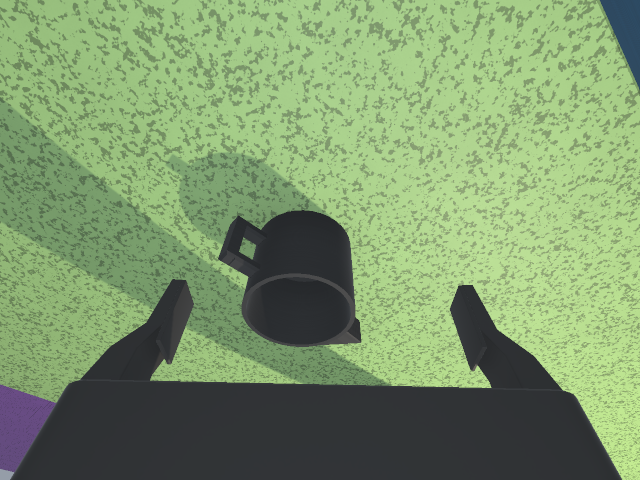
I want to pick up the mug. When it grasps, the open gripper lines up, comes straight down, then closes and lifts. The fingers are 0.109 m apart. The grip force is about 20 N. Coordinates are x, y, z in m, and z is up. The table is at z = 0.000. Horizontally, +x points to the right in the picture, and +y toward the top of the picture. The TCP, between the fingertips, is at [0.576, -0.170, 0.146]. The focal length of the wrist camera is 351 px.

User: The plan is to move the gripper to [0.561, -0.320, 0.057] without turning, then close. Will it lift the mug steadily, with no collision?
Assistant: No.

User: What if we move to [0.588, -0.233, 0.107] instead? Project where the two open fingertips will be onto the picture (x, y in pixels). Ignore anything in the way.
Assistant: [252, 315] and [430, 319]
